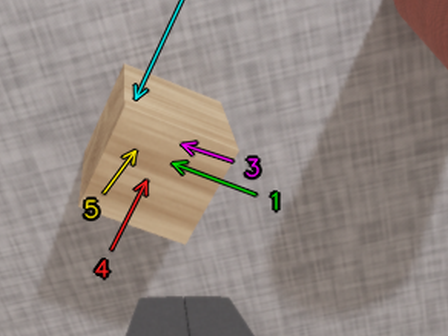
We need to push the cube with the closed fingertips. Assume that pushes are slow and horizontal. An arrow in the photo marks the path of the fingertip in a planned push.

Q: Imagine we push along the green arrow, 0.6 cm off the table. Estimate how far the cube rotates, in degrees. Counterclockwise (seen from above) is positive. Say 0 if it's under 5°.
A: -24

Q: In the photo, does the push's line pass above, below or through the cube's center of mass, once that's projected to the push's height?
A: Below it

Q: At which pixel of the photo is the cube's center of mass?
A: (153, 151)

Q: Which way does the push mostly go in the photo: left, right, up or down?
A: left

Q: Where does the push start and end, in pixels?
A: From (255, 194) to (173, 163)
